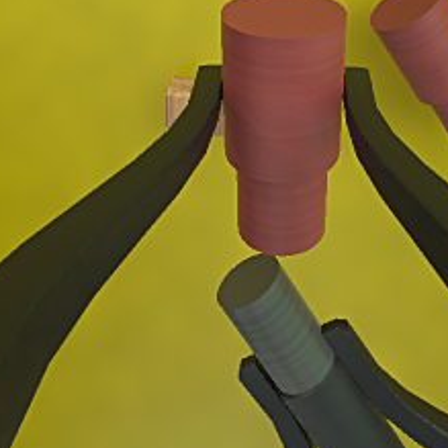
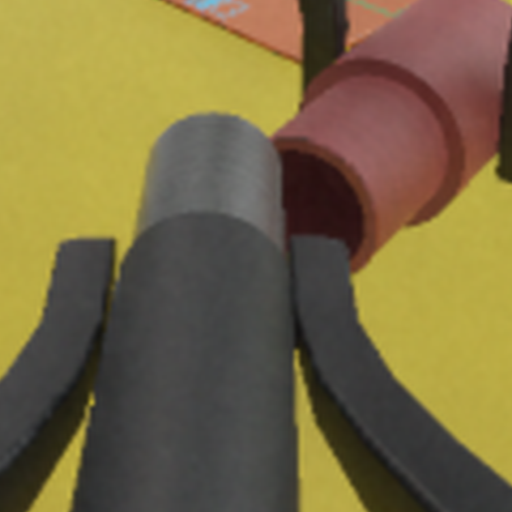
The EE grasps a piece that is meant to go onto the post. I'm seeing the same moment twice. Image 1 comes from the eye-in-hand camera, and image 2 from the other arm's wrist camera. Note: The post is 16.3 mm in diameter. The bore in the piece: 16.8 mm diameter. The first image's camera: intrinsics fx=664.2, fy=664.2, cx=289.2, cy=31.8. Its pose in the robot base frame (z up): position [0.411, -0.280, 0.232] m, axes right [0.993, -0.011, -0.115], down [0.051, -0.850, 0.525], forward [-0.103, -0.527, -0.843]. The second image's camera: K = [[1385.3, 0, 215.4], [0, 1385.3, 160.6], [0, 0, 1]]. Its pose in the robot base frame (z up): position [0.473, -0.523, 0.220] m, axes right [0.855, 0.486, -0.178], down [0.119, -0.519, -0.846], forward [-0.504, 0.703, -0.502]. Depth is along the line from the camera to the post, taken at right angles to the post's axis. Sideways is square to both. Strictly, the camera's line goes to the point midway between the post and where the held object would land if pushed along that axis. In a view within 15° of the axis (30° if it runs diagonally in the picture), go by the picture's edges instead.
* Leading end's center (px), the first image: [281, 226]
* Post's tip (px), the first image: [247, 280]
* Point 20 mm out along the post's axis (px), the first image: [202, 215]
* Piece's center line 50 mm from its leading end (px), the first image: [283, 29]
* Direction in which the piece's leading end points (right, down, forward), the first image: [-0.01, 0.91, 0.40]
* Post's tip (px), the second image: [213, 175]
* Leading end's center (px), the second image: [304, 211]
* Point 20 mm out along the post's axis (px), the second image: [218, 113]
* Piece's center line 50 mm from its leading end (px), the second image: [456, 73]
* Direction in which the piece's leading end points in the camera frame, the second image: [-0.51, 0.39, -0.76]
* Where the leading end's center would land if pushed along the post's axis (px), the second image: [305, 229]
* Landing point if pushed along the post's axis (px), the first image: [291, 241]

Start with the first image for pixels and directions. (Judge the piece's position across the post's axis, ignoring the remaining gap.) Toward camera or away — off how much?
2 mm away from the camera.

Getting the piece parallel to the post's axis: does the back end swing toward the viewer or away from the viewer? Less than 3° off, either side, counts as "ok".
Away

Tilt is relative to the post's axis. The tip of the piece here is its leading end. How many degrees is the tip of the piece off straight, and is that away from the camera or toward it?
16°, away from the camera

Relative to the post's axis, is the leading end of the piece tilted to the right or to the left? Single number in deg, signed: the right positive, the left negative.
-25

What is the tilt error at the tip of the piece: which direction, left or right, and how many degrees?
Left, 25°

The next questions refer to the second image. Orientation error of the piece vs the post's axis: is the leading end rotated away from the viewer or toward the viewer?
Away

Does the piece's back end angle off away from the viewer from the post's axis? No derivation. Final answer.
No
